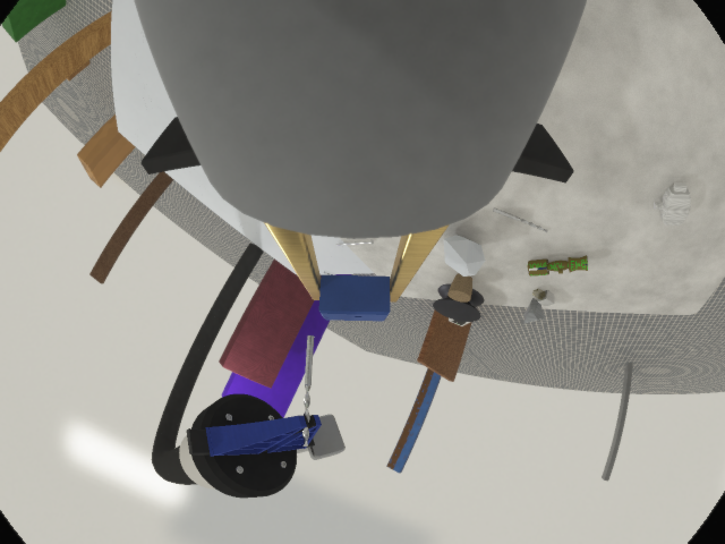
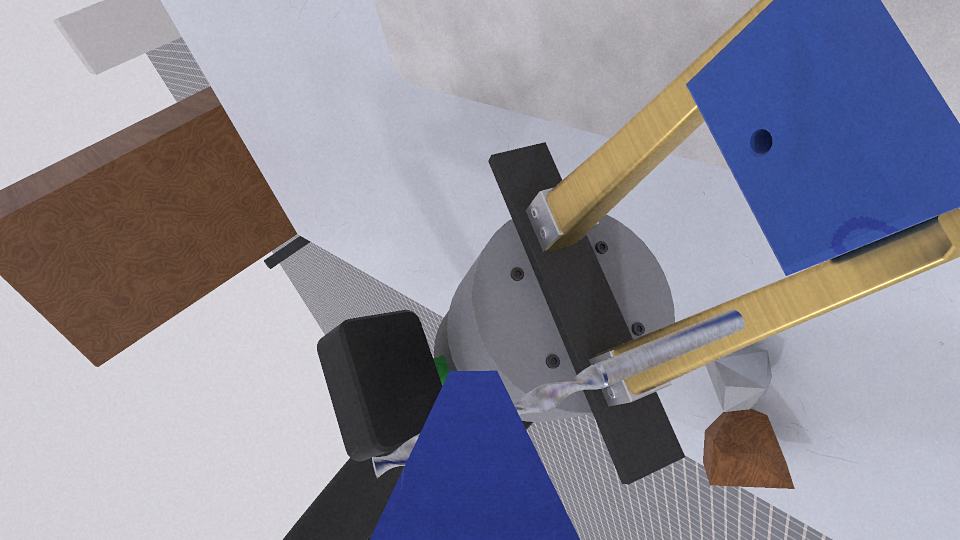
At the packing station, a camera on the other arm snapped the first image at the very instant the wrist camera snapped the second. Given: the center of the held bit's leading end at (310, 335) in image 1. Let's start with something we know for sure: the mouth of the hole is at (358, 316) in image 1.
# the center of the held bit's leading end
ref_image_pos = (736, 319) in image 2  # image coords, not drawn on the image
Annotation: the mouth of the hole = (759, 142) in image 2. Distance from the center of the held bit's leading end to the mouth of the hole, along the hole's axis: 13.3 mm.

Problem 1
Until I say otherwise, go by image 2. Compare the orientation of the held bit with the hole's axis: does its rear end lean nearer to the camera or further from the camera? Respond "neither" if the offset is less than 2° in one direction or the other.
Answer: Further
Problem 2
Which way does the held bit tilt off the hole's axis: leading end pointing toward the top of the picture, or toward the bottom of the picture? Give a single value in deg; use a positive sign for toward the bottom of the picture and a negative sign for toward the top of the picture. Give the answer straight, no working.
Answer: -1
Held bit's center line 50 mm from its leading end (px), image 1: (306, 425)
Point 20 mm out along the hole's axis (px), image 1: (357, 350)
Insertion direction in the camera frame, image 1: [0.02, -0.93, 0.36]
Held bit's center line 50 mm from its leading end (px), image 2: (461, 432)
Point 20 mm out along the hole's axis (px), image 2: (674, 160)
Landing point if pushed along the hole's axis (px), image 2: (788, 298)
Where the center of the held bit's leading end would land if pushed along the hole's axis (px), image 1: (312, 312)
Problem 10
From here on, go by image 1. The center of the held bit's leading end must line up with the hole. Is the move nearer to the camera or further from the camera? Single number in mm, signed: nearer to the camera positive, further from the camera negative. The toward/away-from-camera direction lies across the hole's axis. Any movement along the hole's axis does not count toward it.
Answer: -7.0
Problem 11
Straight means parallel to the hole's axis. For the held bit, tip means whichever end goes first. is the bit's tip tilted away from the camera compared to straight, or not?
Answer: yes
